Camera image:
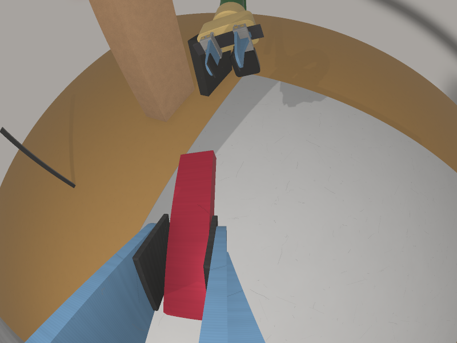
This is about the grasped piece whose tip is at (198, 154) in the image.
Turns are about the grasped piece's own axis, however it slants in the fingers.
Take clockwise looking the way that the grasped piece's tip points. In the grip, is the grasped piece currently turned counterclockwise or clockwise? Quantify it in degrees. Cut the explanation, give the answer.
Counterclockwise, 11 degrees
